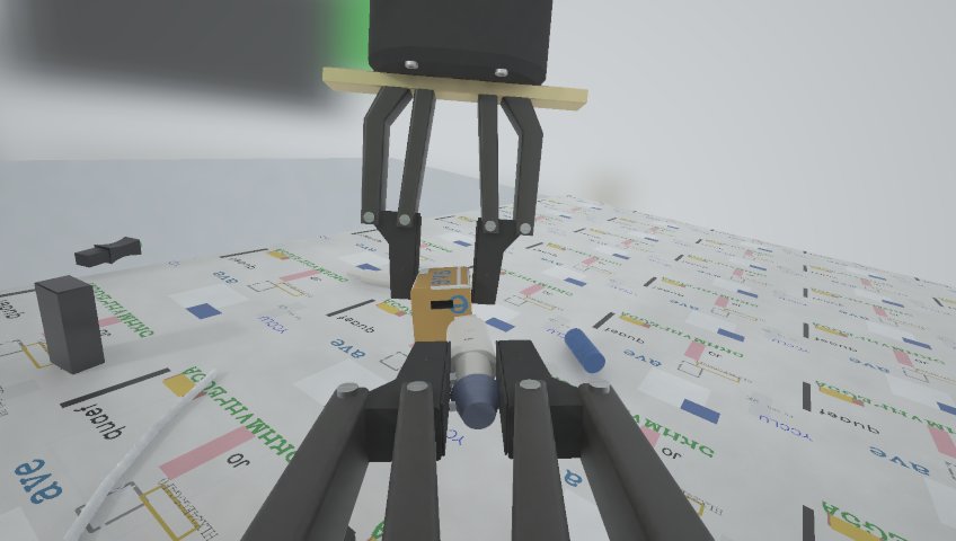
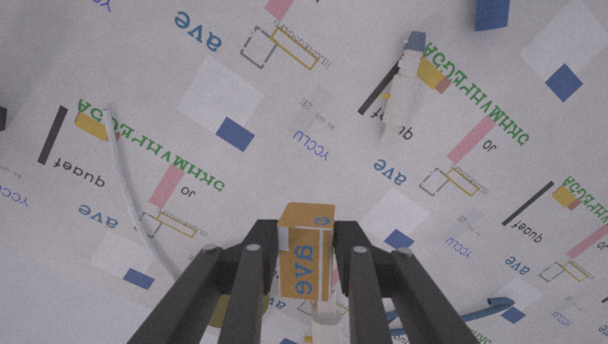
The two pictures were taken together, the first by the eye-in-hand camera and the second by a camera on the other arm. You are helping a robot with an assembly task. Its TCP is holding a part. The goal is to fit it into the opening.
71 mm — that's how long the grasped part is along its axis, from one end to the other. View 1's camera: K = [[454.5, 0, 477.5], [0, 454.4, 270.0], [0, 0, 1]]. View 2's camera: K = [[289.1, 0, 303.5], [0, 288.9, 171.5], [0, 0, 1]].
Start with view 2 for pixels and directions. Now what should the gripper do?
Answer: Swing the part's tail end 2° to the left, pivoting on its leading end. Twist it 4° clockwise, as seen from its tail end. Move the part 9.5 mm to the left and 4.3 mm toward the viewer. Then push it straight in.
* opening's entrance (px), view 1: (442, 304)
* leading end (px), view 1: (465, 319)
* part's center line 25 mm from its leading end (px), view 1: (469, 343)
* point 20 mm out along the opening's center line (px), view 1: (439, 321)
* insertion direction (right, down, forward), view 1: [-0.04, -0.21, 0.98]
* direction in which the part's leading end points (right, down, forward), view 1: [-0.07, -0.22, 0.97]
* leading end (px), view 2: (326, 290)
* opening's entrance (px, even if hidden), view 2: (306, 289)
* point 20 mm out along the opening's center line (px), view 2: (306, 323)
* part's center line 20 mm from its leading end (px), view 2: (326, 323)
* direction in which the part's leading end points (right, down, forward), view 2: [-0.03, -0.96, -0.29]
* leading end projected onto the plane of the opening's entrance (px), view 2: (326, 283)
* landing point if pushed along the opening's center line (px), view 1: (465, 315)
